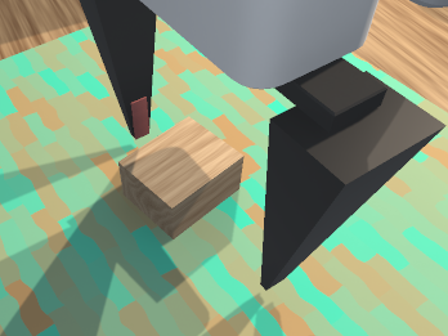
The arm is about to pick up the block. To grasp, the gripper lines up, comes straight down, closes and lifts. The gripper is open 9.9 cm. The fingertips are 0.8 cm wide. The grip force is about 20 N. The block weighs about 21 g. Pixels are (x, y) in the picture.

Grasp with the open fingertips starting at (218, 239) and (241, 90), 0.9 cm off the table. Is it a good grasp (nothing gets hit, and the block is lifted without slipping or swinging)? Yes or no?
No
